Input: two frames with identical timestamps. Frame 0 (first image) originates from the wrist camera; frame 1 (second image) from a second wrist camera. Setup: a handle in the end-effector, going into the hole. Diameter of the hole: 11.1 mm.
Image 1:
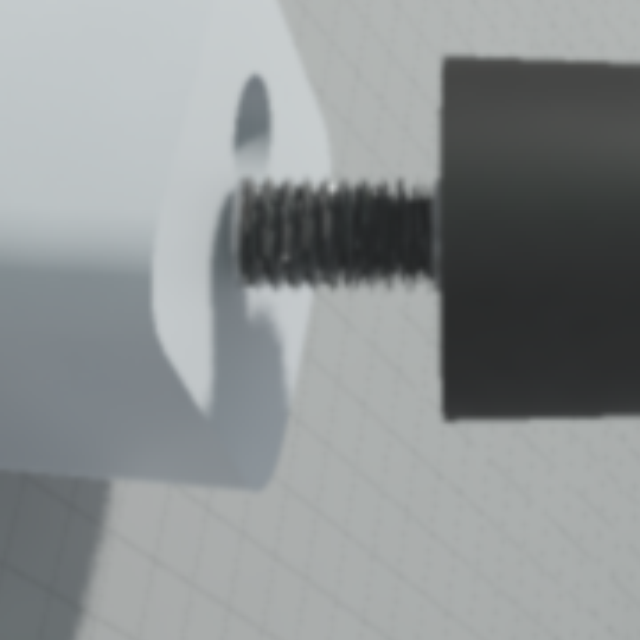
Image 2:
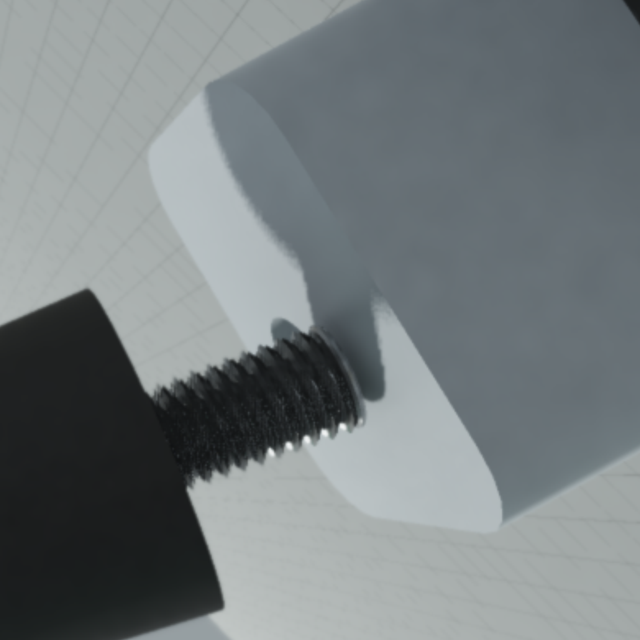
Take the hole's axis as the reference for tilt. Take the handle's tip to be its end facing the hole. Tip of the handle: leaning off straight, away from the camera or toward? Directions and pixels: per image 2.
Toward
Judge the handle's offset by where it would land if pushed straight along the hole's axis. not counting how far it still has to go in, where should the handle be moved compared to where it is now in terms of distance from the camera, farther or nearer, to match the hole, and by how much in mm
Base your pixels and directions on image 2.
farther, 10 mm
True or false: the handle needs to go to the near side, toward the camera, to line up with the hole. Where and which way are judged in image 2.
False
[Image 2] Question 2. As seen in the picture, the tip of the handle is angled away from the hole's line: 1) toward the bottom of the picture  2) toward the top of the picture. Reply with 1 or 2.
1
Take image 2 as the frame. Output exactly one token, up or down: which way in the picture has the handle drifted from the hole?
down
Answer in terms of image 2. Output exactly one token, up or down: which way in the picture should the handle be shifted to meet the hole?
up
